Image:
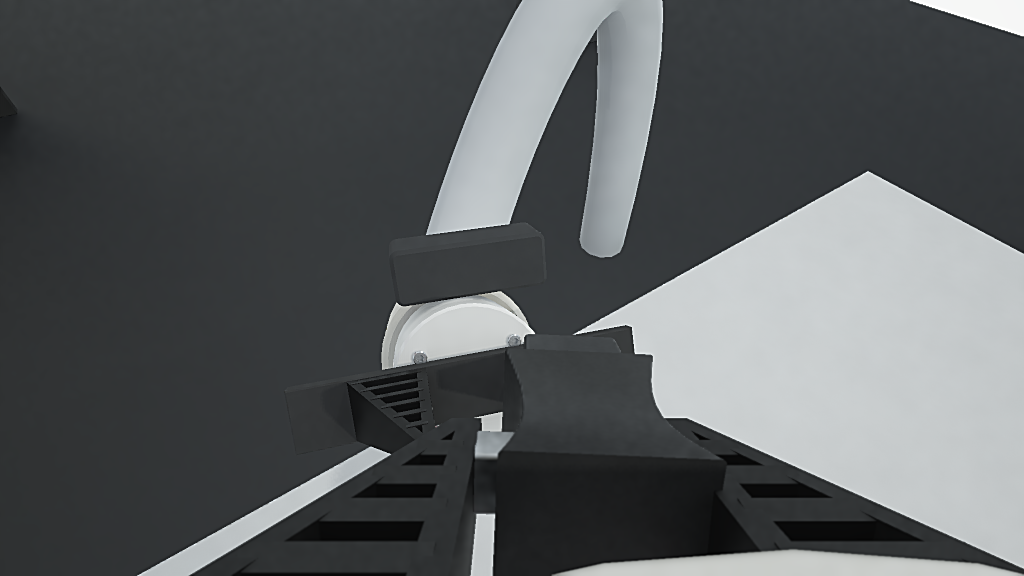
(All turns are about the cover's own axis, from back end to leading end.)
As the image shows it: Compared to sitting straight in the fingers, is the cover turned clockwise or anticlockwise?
Clockwise
